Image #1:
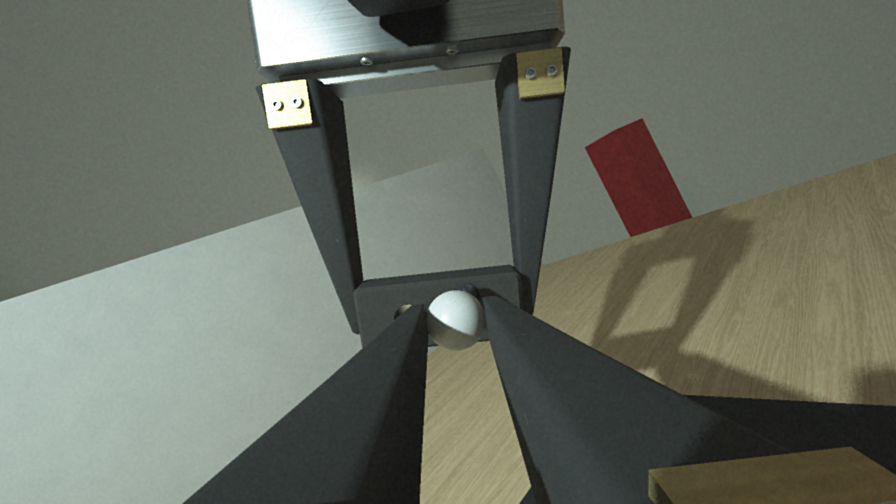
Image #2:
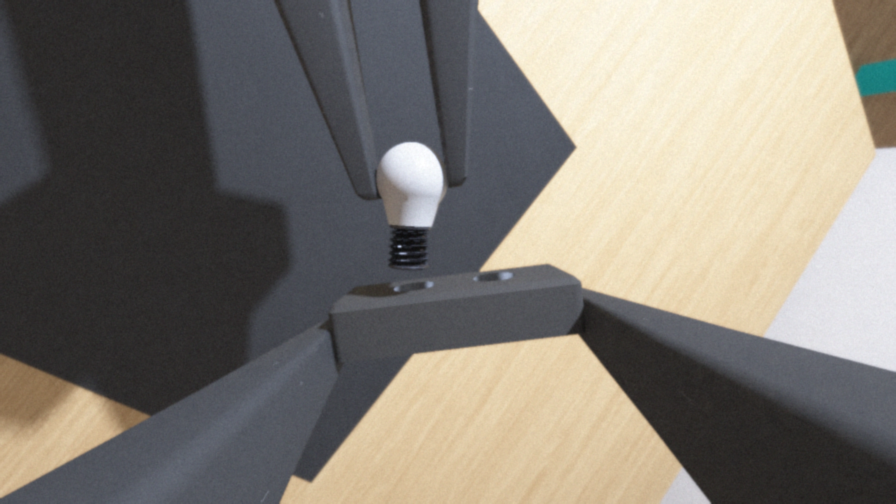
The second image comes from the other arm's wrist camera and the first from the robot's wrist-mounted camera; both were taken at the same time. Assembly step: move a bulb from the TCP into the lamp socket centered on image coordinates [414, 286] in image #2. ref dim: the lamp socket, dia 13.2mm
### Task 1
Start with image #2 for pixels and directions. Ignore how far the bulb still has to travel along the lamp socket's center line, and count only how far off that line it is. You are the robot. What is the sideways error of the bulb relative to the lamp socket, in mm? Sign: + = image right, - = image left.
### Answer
-1.1 mm

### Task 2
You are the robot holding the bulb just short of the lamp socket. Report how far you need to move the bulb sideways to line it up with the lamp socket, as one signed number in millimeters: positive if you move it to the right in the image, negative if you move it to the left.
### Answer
+1.1 mm

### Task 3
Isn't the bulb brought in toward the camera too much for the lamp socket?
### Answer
Yes

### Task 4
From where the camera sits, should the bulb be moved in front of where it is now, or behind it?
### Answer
behind

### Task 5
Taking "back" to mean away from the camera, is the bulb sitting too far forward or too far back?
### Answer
too far forward

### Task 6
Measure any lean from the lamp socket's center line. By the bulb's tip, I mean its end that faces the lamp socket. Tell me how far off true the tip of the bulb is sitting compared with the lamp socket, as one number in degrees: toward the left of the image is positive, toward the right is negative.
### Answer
10°

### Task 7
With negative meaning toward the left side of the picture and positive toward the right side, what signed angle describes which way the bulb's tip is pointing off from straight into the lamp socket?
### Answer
-10°

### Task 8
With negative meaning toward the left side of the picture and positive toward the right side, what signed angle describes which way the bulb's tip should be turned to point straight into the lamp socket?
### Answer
+10°
